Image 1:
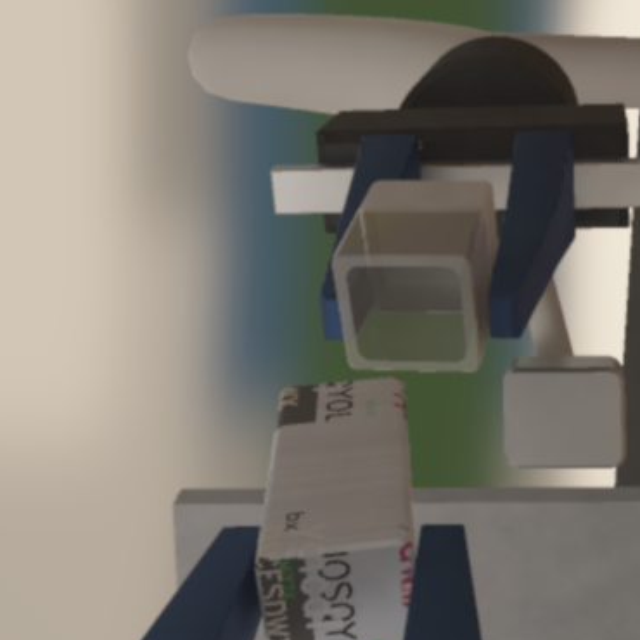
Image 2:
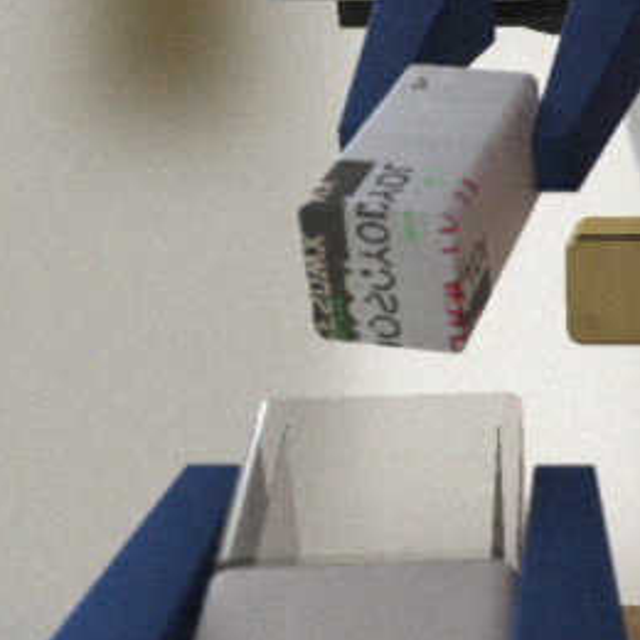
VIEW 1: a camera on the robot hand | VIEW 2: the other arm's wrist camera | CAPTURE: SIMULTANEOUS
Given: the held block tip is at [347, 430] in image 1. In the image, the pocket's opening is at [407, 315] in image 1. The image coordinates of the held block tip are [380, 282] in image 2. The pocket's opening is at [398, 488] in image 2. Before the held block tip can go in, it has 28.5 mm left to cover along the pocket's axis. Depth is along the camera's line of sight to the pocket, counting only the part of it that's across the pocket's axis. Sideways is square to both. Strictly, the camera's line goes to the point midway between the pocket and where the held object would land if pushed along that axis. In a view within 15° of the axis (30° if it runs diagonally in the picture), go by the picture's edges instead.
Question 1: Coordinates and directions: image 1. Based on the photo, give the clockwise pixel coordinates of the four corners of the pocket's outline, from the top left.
[344, 266], [458, 266], [467, 362], [359, 360]

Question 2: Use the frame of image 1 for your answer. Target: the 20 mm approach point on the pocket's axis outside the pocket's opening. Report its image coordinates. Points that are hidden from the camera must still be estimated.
[383, 379]

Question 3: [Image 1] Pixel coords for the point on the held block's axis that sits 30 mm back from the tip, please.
[342, 560]

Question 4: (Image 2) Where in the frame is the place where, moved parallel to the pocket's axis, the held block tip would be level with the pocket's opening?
[349, 461]

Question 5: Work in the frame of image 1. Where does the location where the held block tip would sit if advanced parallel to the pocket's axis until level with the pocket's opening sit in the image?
[385, 332]

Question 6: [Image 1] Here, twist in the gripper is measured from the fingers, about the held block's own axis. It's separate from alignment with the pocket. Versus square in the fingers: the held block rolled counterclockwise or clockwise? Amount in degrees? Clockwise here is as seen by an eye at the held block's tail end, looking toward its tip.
Counterclockwise, 1 degree

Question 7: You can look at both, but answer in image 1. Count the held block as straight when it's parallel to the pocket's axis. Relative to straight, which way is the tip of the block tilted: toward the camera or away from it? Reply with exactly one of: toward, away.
away

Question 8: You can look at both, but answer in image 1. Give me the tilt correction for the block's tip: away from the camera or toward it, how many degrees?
Toward the camera, 9°

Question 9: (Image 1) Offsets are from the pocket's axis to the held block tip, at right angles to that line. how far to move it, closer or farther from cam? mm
closer, 5.9 mm

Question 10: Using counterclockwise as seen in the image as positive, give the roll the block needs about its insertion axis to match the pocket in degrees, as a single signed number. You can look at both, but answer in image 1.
3

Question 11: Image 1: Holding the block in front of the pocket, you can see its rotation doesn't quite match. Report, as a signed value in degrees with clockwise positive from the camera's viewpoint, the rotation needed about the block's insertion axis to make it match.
-3 degrees

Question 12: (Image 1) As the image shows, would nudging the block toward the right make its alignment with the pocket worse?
No
